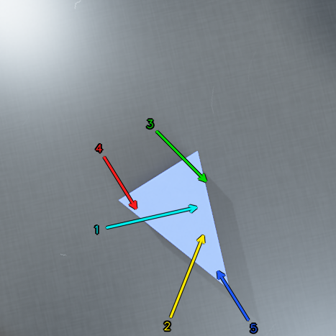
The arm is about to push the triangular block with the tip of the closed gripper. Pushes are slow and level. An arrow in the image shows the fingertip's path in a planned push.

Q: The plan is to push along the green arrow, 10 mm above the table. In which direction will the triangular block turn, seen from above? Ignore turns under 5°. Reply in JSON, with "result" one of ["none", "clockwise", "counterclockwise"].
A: {"result": "clockwise"}
